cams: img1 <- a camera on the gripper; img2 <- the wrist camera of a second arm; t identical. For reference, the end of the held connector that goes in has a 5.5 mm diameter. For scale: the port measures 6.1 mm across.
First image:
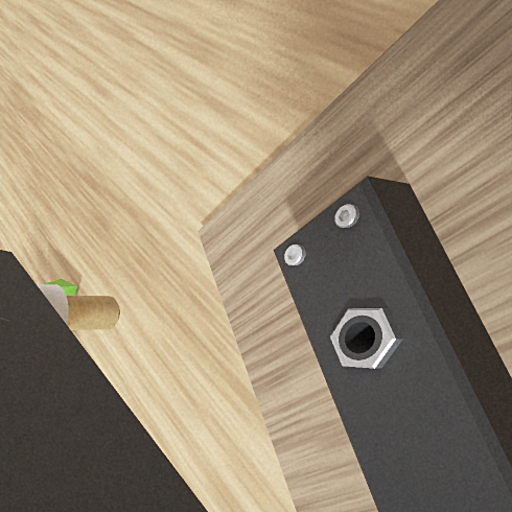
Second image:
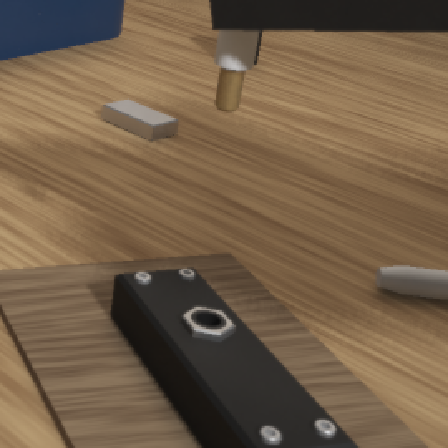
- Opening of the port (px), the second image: (208, 319)
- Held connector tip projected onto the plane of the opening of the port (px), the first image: (342, 323)
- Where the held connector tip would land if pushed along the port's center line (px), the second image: (193, 310)
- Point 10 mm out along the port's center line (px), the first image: (323, 336)
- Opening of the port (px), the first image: (359, 337)
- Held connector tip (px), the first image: (113, 312)
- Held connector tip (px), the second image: (226, 108)

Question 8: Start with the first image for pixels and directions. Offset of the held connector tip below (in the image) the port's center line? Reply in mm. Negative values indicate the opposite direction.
-2.7

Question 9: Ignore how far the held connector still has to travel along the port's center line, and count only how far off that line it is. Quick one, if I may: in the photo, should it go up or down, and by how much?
Down, 2.7 mm

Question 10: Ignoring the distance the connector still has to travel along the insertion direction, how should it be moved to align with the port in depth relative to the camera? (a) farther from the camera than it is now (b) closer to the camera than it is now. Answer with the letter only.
b

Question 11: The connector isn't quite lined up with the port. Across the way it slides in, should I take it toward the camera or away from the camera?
toward

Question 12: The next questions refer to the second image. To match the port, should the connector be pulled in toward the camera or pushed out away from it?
Pulled in

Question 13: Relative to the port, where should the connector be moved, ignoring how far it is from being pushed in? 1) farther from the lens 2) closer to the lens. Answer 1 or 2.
2
